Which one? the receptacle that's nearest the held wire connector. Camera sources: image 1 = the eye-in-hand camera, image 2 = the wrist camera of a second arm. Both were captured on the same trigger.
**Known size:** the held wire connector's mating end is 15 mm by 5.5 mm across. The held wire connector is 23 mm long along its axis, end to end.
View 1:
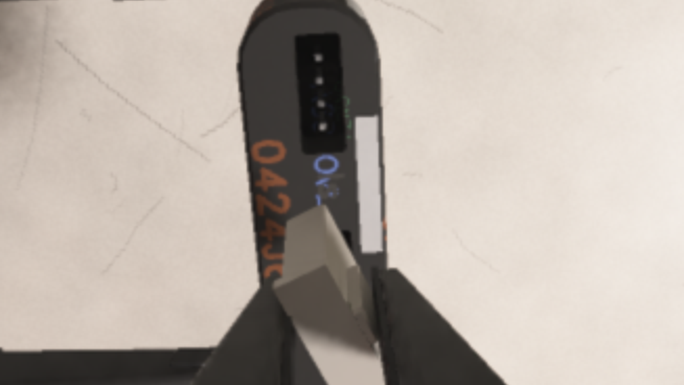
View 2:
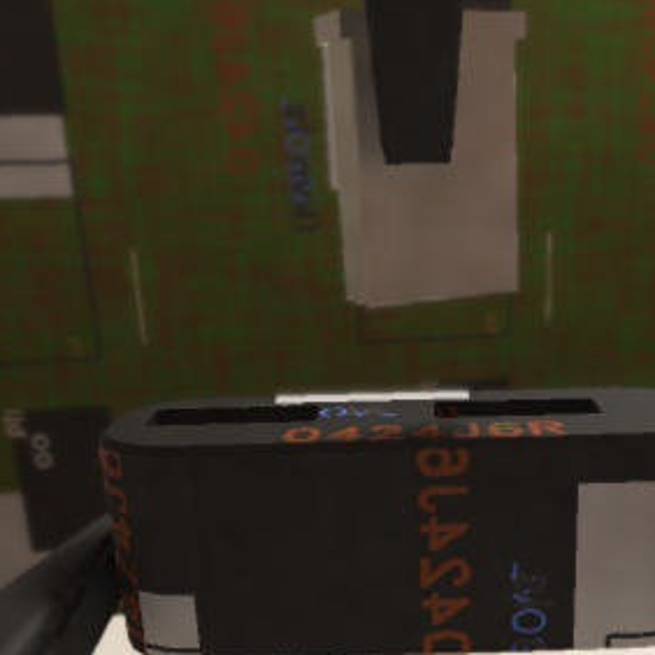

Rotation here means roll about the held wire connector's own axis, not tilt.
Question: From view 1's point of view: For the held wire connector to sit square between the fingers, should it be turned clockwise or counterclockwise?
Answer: clockwise
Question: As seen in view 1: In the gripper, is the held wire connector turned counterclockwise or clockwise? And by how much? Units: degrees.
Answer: counterclockwise, 23 deg
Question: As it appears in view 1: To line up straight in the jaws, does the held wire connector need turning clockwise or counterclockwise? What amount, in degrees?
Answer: clockwise, 23 deg
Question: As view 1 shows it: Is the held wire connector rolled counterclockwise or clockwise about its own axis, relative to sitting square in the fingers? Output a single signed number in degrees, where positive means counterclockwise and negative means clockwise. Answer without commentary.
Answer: 23
